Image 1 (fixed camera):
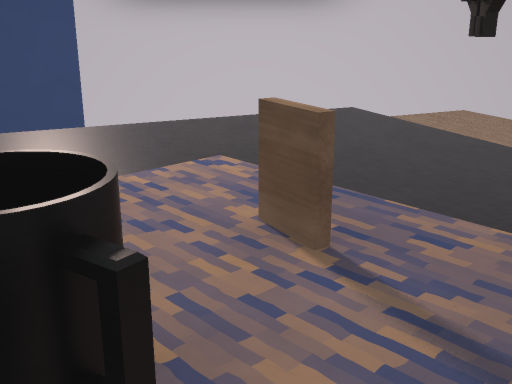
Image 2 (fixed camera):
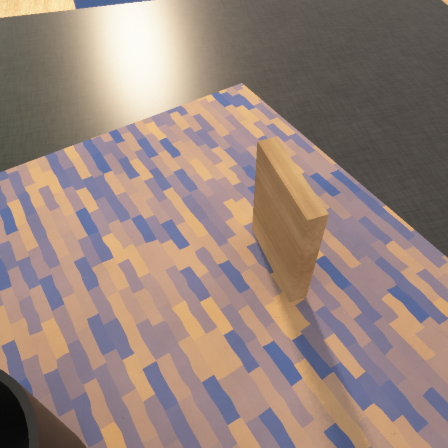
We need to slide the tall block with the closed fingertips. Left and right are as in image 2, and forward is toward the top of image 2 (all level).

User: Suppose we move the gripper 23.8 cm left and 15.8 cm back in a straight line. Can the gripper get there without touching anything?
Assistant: Yes.
